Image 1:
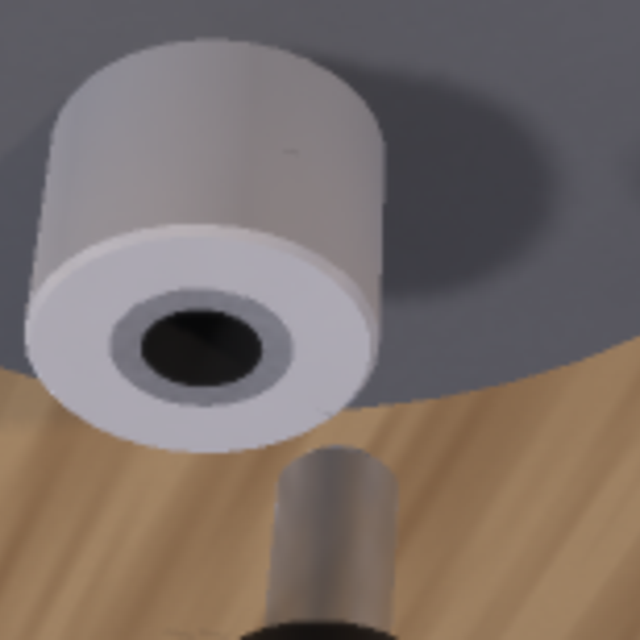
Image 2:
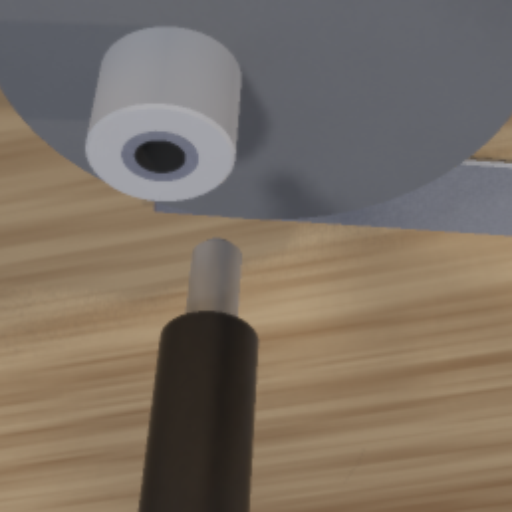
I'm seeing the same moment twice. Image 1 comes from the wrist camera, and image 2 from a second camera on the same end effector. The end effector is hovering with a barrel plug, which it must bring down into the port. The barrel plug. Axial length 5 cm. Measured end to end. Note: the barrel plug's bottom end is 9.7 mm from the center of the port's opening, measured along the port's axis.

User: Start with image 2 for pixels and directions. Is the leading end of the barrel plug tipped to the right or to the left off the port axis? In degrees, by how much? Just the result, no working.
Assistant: 0°
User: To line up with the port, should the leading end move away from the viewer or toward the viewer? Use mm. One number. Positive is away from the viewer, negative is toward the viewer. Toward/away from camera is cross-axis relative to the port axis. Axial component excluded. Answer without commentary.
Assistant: -3
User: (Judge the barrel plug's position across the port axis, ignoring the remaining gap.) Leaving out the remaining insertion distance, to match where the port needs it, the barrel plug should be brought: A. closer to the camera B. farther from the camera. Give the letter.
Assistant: A
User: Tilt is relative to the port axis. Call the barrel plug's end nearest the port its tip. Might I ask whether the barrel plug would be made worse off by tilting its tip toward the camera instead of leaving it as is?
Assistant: No
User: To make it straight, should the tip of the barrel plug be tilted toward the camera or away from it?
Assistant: The tip should be tilted 2° toward the camera.
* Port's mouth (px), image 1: x=201, y=348
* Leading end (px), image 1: x=339, y=472
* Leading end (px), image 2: x=217, y=249
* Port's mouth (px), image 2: x=160, y=156
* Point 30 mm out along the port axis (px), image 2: x=125, y=413
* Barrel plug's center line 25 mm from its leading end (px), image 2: x=197, y=477
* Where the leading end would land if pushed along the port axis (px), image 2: x=223, y=176
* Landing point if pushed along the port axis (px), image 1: x=346, y=298
